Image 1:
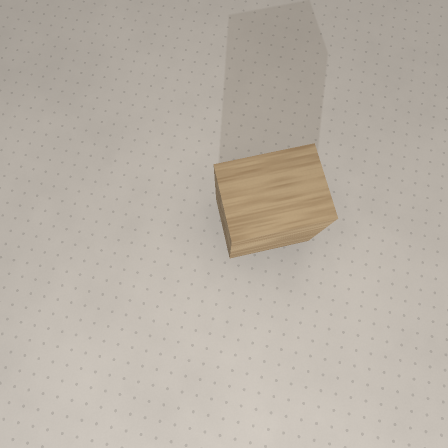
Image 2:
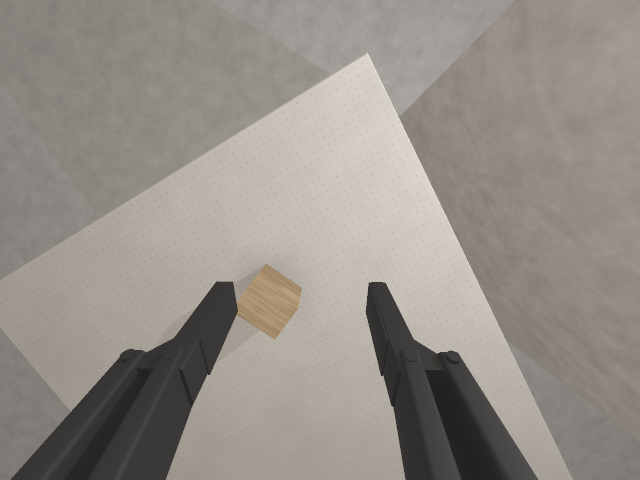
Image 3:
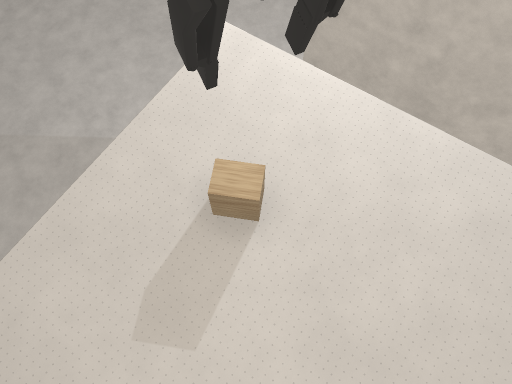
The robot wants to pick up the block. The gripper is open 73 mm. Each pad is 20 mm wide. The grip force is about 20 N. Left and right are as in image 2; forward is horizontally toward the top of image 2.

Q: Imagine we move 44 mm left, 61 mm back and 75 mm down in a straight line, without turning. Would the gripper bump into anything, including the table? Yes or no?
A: No
